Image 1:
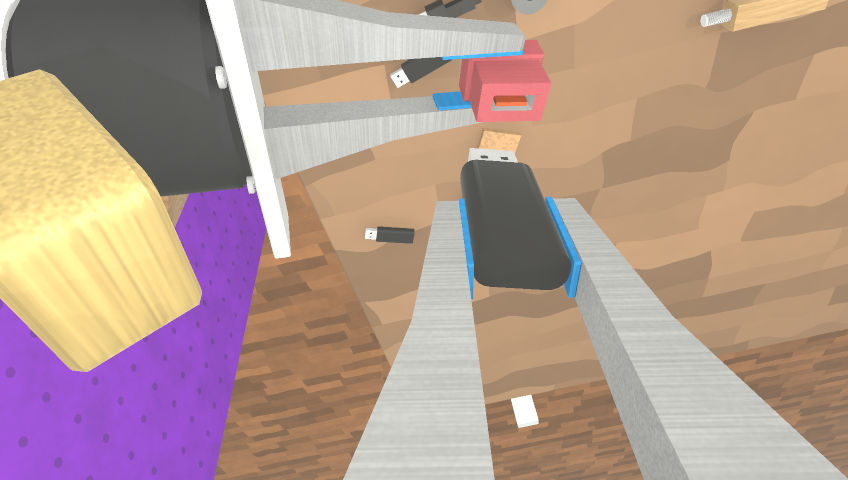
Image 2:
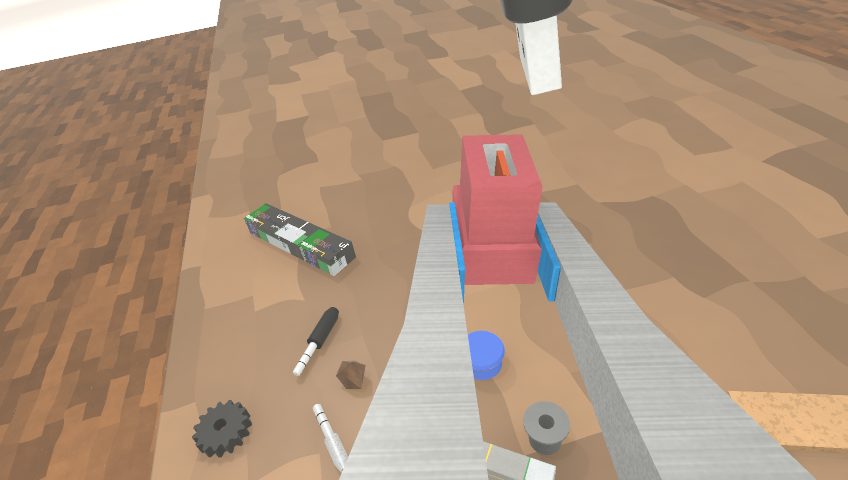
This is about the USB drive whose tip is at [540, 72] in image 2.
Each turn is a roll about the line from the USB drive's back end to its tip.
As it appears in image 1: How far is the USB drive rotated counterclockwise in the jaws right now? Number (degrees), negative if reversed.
-6
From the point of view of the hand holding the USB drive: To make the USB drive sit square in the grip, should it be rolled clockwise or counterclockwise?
Counterclockwise
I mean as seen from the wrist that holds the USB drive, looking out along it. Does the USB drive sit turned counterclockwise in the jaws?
No
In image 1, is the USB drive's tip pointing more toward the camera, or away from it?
Away
